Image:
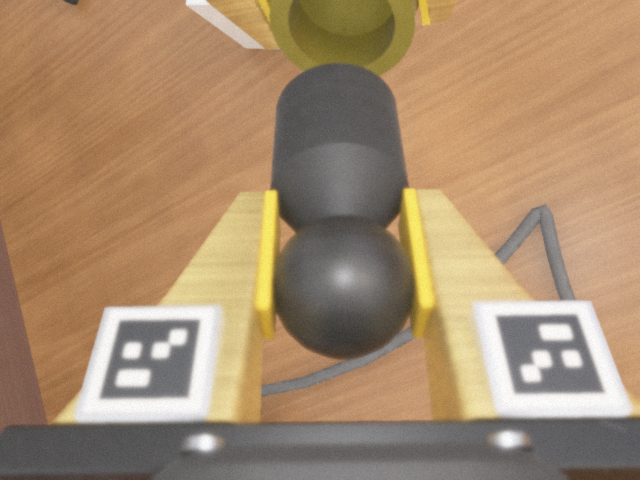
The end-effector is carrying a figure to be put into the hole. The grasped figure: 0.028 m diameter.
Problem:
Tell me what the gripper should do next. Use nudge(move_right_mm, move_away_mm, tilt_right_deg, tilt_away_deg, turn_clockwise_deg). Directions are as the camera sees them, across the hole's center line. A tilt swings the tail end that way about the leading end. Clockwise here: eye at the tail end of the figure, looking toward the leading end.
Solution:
nudge(-2.4, 0.6, -7, 8, 0)
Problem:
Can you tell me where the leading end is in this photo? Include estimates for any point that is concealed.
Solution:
(336, 115)
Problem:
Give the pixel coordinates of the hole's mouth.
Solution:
(341, 26)
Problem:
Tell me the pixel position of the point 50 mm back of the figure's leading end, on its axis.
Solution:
(343, 299)
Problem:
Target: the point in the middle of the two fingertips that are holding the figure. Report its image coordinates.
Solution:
(339, 208)
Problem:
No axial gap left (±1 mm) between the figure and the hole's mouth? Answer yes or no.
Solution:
no
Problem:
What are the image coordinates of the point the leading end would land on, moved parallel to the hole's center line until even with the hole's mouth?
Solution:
(350, 25)
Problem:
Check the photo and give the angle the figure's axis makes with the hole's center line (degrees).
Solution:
11.0°
